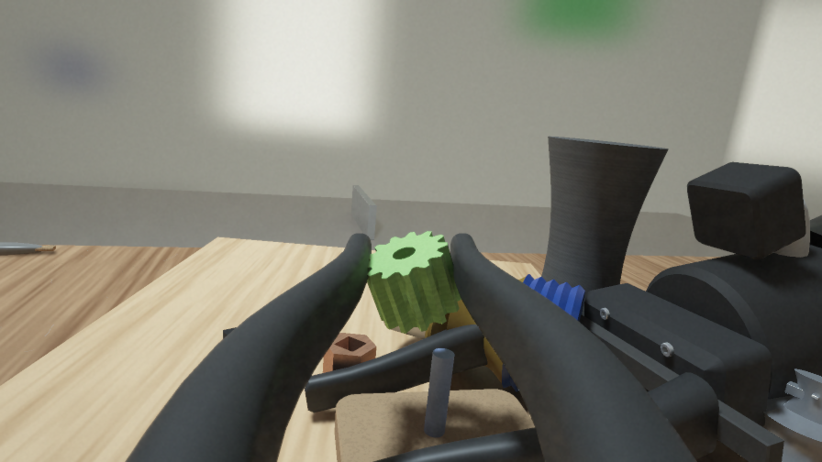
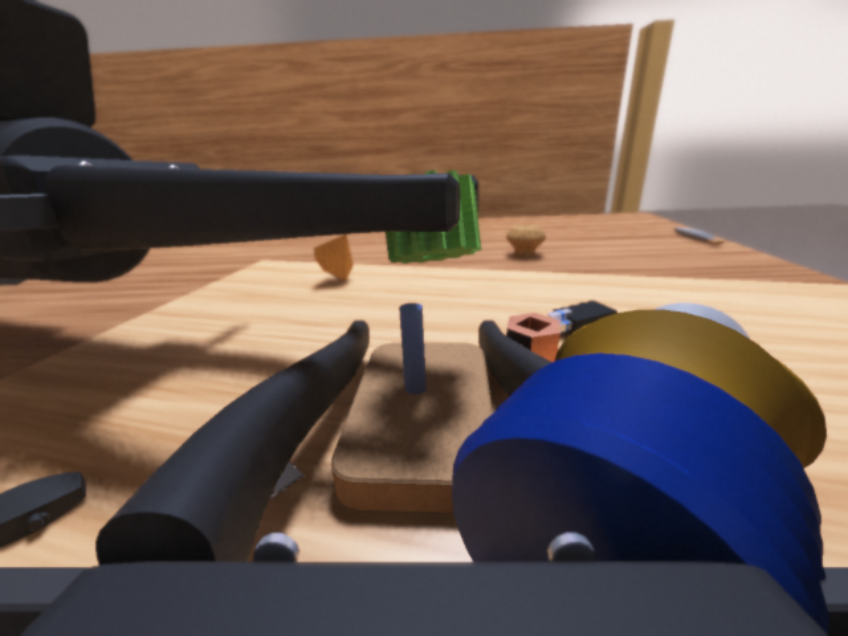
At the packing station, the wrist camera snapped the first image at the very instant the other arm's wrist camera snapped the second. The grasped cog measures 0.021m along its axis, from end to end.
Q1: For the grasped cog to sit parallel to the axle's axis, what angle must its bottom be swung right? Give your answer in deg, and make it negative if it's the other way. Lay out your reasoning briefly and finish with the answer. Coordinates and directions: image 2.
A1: Bottom at (434, 255)
10 mm back along its center line: (431, 223)
If it were straight, that would be at (433, 223)
The difference has a component of 2.4 px left
At about 3.31 px/mm, that's 2.4 / 3.31 = 0.7 mm
Its top leans asin(0.7 / 10) = 4° that way, so its bottom points right
Answer: -4
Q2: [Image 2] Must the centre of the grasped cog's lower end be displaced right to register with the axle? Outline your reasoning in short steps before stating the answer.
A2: Bottom at (434, 255), axle at (410, 307)
Gap along the axis ≈ 13.9 mm
Pushed straight on, it lands at (436, 298)
Its miss has a component of 25.6 px right
Scale that way ≈ 3.17 px/mm
Offset = 25.6 / 3.17 = 8.1 mm
Answer: No
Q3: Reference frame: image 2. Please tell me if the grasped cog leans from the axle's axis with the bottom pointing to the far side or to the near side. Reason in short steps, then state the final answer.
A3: If it were straight, the grasped cog would be seen about 74° from end-on
It's seen about 98° from end-on
Its top leans 98 - 74 = 24° to the far side, so its bottom points to the near side
Answer: Near side
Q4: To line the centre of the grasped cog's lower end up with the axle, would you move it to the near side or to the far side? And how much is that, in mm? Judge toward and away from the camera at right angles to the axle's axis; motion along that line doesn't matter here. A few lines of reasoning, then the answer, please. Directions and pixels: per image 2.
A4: Image 2: bottom at (434, 255), axle at (410, 307)
Image 1: bottom at (421, 305), axle at (443, 353)
Let g be the gap along the axis, d the offset away from image 2's camera, and s the offset to the right in image 2
s ≈ 8.1 mm
In image 2 it looks 15.3 mm out along the axis: 0.92 g + 0.39 d - 0.01 s = 15.3
In image 1 it looks -9.4 mm across the axis (right is positive): -0.91 d - 0.41 s = -9.4
Solving: g = 13.9 mm, d = 6.7 mm
Answer: Near side, 6.7 mm
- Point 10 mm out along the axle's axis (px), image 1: (446, 326)
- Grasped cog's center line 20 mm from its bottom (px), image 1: (404, 255)
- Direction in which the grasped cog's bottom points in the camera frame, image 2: [0.12, 0.99, 0.02]
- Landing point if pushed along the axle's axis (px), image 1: (417, 343)
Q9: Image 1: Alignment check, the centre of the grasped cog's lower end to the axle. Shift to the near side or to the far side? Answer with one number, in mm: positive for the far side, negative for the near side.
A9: -4.9
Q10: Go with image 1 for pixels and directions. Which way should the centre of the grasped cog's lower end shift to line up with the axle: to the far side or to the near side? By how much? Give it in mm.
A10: Near side, 4.9 mm
